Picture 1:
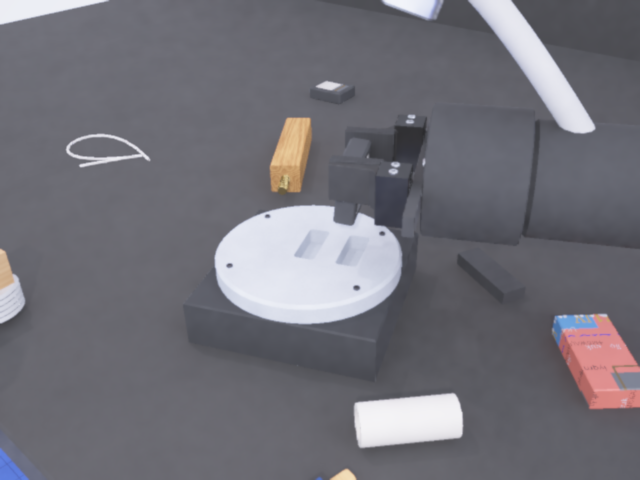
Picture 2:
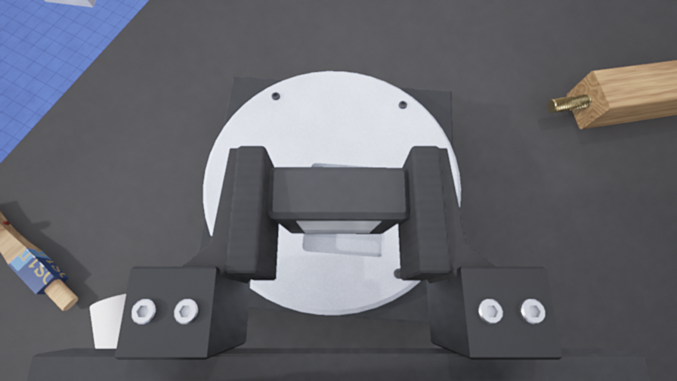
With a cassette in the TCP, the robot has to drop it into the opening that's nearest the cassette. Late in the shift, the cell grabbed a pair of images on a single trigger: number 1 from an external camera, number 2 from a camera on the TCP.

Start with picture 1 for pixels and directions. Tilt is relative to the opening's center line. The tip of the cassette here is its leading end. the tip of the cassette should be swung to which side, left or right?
right
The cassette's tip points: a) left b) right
a
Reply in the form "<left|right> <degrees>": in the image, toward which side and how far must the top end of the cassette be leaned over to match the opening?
left 6
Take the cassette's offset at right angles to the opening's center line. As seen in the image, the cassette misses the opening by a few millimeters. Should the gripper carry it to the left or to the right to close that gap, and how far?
To the right, 2.9 mm
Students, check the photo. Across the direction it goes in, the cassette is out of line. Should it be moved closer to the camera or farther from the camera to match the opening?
Farther
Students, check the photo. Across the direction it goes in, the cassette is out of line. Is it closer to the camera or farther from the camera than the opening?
Closer
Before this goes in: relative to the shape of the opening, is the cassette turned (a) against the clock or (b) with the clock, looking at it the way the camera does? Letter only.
a
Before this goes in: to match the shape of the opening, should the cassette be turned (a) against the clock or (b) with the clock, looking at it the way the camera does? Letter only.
b
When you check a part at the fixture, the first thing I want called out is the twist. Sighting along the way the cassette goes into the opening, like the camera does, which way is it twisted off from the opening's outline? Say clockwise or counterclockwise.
counterclockwise
